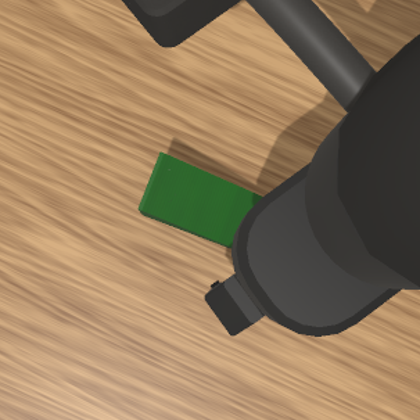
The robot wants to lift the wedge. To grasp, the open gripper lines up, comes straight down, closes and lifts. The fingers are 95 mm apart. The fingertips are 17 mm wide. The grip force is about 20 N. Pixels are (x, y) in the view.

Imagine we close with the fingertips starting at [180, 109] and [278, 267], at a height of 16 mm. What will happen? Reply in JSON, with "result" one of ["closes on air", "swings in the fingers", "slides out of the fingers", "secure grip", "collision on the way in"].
{"result": "slides out of the fingers"}
